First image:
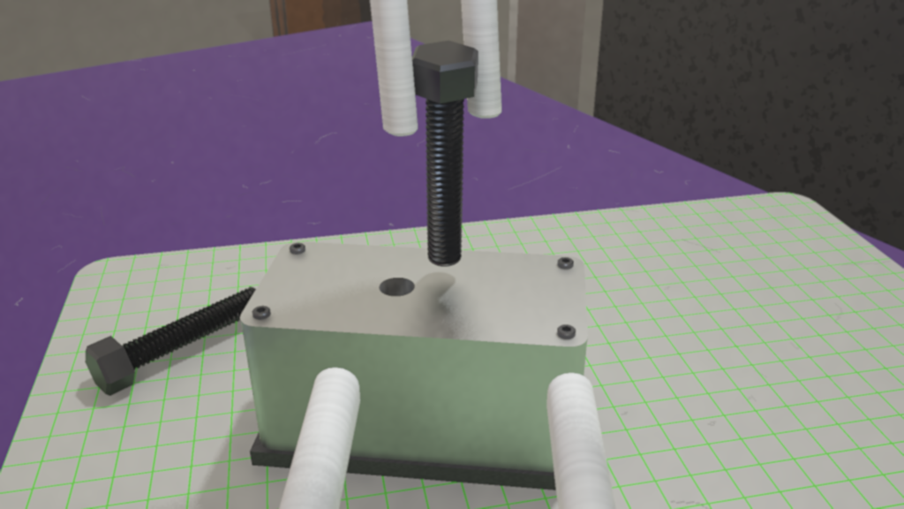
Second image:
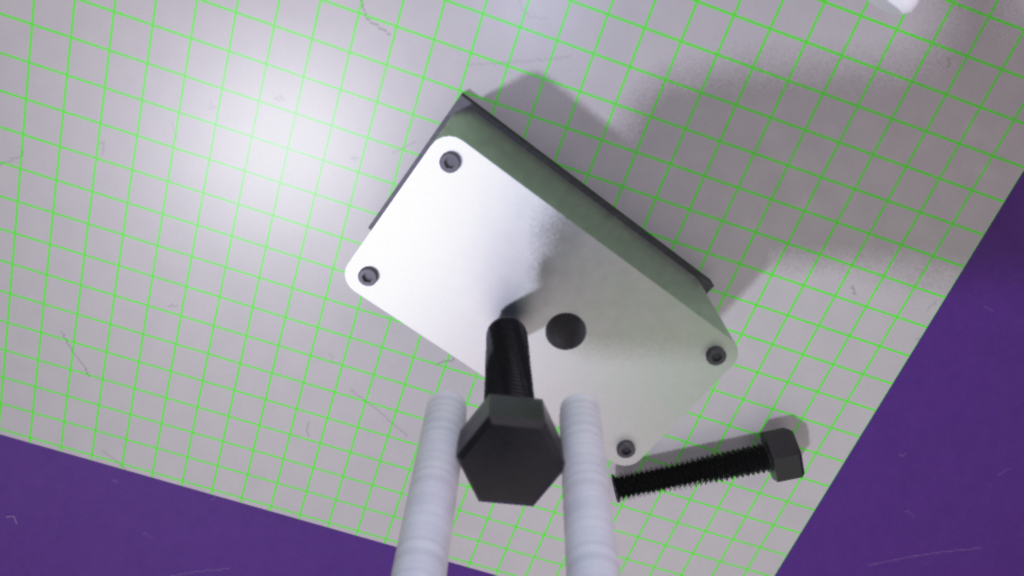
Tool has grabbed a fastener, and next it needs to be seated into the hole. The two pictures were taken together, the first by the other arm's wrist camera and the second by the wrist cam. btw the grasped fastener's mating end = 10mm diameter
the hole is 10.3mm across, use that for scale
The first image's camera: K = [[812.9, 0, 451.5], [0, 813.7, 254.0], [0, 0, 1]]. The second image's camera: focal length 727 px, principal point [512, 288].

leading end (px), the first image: [444, 257]
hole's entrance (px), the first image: [396, 286]
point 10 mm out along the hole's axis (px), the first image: [395, 256]
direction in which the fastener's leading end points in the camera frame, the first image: [-0.01, 0.81, 0.59]
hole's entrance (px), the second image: [565, 331]
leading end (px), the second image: [506, 334]
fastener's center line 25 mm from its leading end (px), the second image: [508, 375]
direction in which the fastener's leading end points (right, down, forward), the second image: [-0.02, -0.28, 0.96]
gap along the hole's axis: 6 mm
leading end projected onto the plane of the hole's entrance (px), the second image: [507, 323]
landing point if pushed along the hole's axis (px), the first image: [444, 276]

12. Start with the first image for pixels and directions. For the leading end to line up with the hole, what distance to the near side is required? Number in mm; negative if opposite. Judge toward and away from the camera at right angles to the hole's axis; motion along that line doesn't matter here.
5

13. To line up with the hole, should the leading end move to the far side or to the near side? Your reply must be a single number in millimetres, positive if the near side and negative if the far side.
5

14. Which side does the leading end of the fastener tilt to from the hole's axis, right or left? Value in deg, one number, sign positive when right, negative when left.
0

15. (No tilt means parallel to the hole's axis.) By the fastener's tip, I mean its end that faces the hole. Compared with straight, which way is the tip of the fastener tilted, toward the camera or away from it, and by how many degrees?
Away from the camera, 6°

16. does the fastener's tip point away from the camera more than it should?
yes
